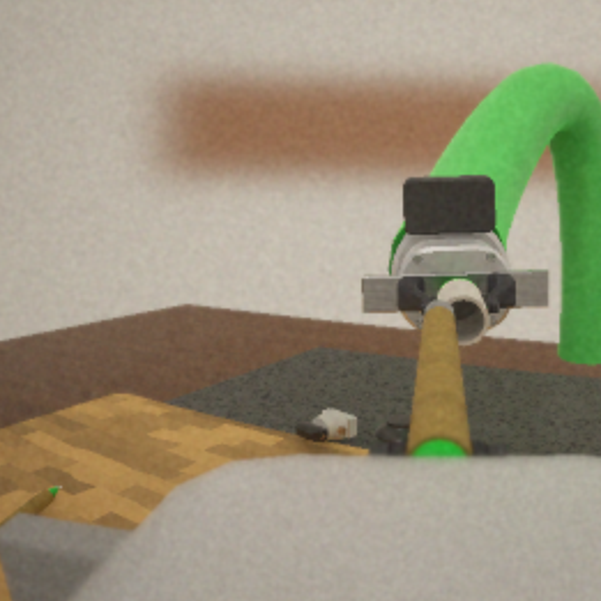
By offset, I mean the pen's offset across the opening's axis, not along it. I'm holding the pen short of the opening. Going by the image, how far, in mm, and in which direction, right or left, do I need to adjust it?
8.3 mm, right

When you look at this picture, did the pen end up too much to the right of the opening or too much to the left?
left

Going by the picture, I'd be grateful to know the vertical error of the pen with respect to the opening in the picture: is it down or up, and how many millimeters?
Up, 2.8 mm

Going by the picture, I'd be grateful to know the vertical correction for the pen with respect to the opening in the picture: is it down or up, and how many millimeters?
Down, 2.8 mm
